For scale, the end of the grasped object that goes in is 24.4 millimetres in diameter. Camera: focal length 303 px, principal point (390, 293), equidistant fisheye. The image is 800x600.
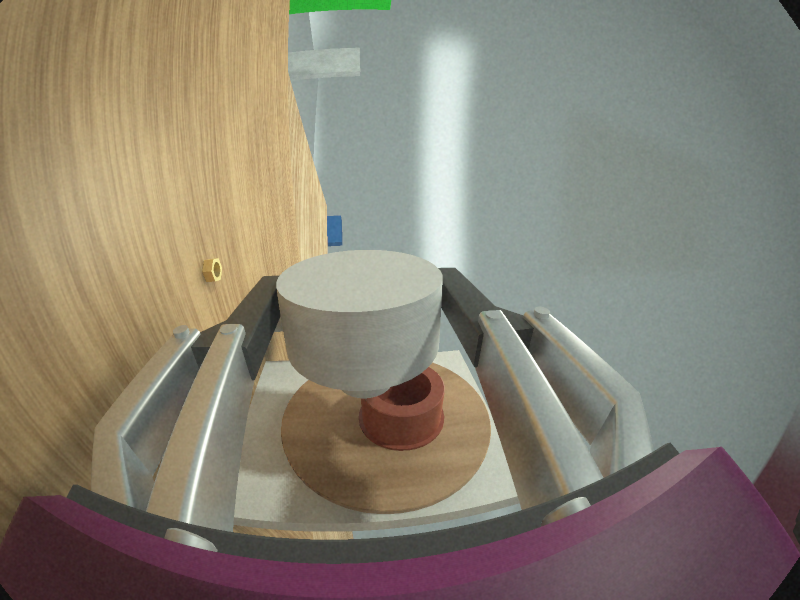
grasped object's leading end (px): (365, 379)
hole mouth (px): (402, 385)
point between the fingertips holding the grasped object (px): (359, 284)
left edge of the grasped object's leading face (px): (337, 379)
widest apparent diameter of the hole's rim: 58 px
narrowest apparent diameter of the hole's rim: 38 px
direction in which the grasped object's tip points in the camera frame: [0.00, 0.91, 0.42]
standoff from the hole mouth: 13.4 mm
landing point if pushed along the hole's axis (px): (366, 401)
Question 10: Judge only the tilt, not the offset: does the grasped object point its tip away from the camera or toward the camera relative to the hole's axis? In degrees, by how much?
0 degrees
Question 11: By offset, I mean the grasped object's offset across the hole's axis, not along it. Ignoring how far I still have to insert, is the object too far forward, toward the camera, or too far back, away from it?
It's too far forward.
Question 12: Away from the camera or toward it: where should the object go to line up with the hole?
Away from it
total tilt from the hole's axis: 0 degrees
